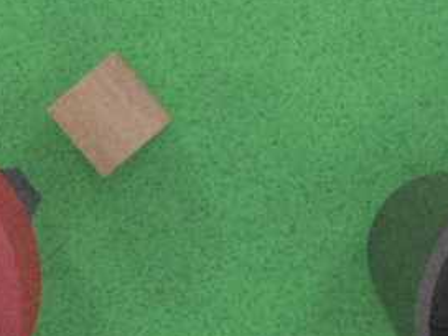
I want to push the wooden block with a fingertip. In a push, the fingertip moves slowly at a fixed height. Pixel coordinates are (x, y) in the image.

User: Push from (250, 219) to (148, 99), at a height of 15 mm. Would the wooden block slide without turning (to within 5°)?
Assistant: No
